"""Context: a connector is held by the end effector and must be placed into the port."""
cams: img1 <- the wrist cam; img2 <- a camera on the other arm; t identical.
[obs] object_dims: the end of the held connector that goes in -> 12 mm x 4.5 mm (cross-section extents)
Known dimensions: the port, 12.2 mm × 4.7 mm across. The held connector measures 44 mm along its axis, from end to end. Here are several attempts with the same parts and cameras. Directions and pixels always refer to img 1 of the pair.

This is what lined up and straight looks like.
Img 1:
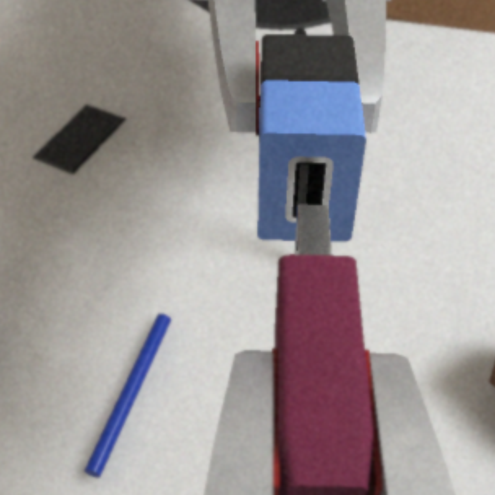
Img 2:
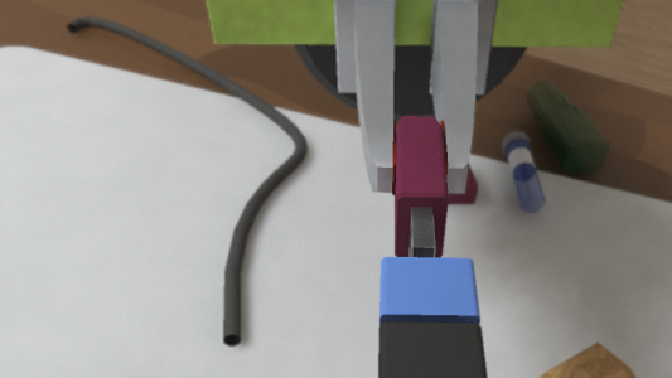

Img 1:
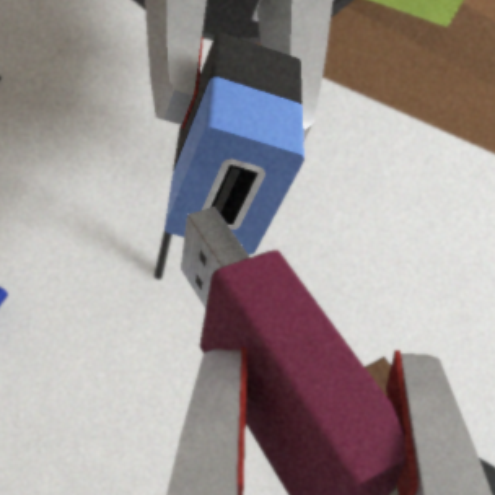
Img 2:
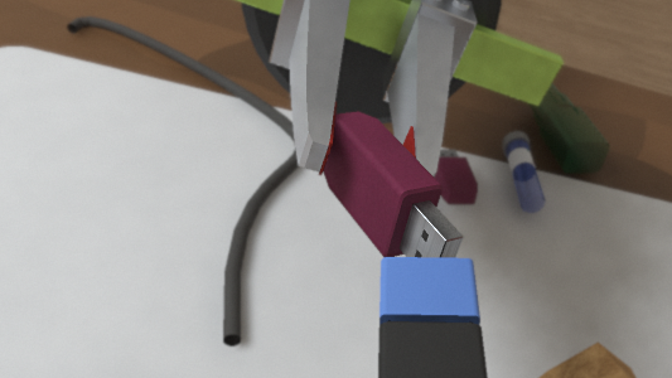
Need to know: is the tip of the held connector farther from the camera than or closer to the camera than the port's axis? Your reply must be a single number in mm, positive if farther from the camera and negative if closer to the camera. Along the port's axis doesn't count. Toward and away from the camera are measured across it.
-1

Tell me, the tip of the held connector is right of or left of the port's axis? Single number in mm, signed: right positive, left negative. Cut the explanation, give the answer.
-5

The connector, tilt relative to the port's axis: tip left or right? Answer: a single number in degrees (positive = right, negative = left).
-32

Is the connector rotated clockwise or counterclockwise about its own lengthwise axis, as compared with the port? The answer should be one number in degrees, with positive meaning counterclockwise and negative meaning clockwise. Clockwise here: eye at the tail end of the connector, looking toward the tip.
12

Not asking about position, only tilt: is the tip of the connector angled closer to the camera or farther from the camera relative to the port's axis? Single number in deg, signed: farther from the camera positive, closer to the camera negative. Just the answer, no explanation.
-4

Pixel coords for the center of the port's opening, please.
[231, 195]
